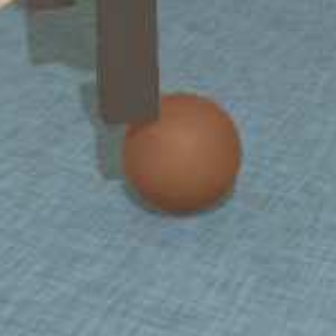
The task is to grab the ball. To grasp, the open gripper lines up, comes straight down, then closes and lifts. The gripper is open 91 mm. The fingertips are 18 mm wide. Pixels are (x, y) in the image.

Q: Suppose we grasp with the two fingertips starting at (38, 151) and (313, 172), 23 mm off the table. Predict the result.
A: It's held firmly, and lifts cleanly.
